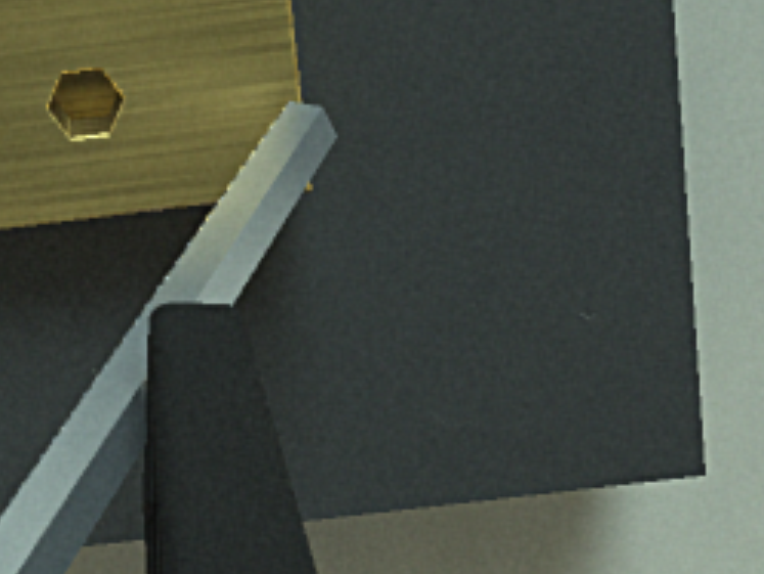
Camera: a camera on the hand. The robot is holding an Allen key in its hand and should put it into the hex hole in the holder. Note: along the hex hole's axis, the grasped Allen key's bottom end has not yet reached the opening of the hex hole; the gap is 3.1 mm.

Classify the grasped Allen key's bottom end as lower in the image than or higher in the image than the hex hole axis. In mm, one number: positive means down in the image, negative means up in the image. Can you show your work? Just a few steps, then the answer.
Leading end at (305, 128), hex hole at (85, 103)
Gap along the axis ≈ 3.1 mm
Pushed straight in, it lands at (300, 118)
Its miss has a component of 13.5 px down in the image
Scale that way ≈ 13.48 px/mm
Offset = 13.5 / 13.48 = 1.0 mm
Final answer: 1.0
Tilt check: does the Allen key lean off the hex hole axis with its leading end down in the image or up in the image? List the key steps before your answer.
Leading end at (305, 128)
30 mm back along its center line: (162, 346)
If it were straight, that would be at (362, 254)
The difference has a component of 109.4 px down in the image
At about 16.67 px/mm, that's 109.4 / 16.67 = 6.6 mm
Its tail end leans asin(6.6 / 30) = 13° that way, so its leading end points up in the image
Final answer: up
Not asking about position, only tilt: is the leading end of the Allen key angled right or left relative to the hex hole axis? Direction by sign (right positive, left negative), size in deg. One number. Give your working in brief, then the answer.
Leading end at (305, 128)
30 mm back along its center line: (162, 346)
If it were straight, that would be at (362, 254)
The difference has a component of 193.3 px left
At about 17.49 px/mm, that's 193.3 / 17.49 = 11.1 mm
Its tail end leans asin(11.1 / 30) = 22° that way, so its leading end points right
Final answer: 22
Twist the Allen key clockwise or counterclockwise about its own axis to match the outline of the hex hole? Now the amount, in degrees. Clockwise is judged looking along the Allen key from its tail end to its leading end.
counterclockwise, 11°
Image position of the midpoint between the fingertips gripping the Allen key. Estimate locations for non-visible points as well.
(63, 409)
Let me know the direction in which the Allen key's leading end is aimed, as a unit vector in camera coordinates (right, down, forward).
[0.39, -0.40, 0.83]
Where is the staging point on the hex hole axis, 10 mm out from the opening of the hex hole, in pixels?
(85, 136)
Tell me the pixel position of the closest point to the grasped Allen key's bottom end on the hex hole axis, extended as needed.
(85, 113)
